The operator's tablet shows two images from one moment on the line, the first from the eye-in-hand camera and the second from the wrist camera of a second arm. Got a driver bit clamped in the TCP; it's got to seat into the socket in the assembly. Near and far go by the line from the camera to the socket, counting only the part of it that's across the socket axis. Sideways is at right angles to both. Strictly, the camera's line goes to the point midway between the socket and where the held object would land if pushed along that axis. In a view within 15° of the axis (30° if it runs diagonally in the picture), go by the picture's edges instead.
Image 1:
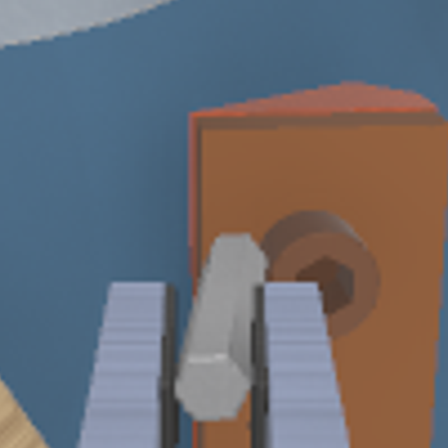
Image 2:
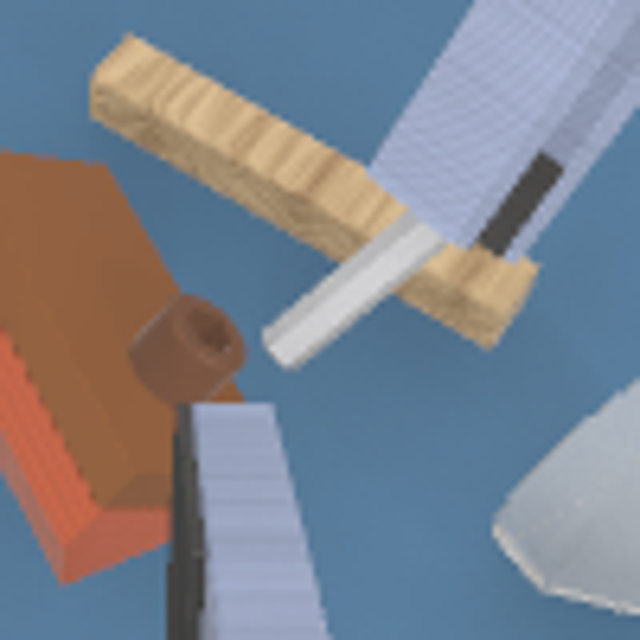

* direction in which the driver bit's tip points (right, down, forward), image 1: [0.07, -0.35, 0.93]
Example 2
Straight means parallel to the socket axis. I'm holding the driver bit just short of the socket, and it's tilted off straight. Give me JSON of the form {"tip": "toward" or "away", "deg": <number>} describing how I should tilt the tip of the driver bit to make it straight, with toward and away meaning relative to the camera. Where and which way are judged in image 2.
{"tip": "away", "deg": 10}
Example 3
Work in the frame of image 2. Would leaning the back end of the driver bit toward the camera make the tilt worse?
No
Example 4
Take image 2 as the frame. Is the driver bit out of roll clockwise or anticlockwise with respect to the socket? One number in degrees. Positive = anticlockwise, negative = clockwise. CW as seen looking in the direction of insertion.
-23
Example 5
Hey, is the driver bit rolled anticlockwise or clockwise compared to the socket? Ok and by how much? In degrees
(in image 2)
23° clockwise
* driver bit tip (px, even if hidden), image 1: (235, 260)
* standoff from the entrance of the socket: 1 mm
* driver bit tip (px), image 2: (277, 352)
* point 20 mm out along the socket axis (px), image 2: (294, 241)
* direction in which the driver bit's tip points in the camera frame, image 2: [-0.69, 0.59, 0.43]
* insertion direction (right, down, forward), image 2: [-0.56, 0.60, 0.58]
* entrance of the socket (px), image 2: (209, 330)
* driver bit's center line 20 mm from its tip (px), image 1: (224, 317)
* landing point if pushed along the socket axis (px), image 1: (234, 258)
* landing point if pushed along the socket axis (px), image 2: (273, 355)
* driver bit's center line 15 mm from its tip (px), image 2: (351, 291)
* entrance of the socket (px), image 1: (324, 287)
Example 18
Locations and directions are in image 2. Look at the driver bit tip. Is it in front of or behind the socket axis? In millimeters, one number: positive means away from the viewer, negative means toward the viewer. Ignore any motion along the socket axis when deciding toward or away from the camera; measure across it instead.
8
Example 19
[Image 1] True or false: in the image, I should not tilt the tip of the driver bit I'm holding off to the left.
False
